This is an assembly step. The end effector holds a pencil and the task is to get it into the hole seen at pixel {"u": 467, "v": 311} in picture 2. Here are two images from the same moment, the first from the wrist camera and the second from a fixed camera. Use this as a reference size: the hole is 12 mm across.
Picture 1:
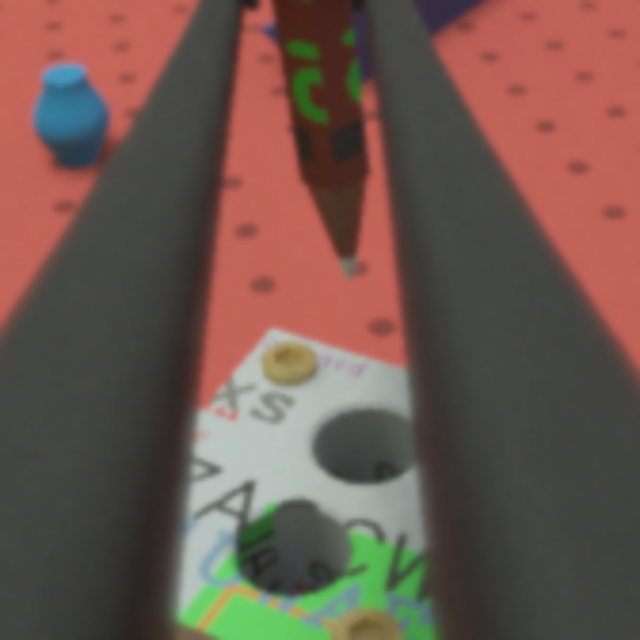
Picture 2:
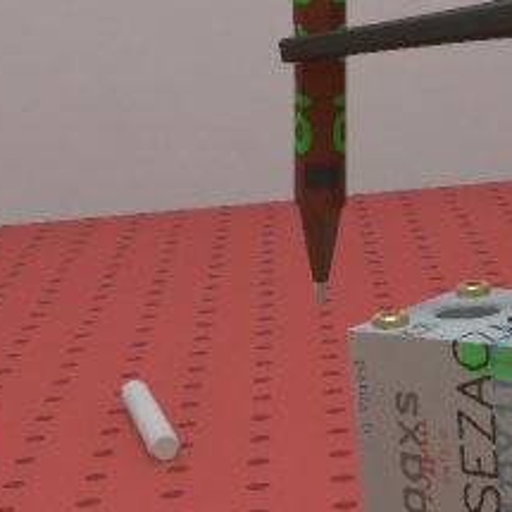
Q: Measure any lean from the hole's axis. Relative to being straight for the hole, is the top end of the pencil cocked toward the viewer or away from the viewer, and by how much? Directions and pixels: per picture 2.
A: Toward the viewer, 4.9°

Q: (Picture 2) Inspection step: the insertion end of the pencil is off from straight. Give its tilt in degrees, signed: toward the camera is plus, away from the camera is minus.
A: -4.9°

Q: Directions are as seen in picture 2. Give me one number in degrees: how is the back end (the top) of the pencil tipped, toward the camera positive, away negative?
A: +4.9°

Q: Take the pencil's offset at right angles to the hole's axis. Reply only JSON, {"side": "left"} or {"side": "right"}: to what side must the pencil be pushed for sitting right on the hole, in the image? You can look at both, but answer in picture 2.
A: {"side": "right"}

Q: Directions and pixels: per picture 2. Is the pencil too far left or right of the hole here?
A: left

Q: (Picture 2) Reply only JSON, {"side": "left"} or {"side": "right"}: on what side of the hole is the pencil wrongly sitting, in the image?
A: {"side": "left"}

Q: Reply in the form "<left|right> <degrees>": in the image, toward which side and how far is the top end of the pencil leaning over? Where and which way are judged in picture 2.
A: right 4.9

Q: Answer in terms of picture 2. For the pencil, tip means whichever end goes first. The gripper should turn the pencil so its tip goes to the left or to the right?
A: So the tip goes to the right.

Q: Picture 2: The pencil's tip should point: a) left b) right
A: b

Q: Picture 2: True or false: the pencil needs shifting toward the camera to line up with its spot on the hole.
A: True

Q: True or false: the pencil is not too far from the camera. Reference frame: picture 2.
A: False

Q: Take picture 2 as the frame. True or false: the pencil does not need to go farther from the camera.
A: True
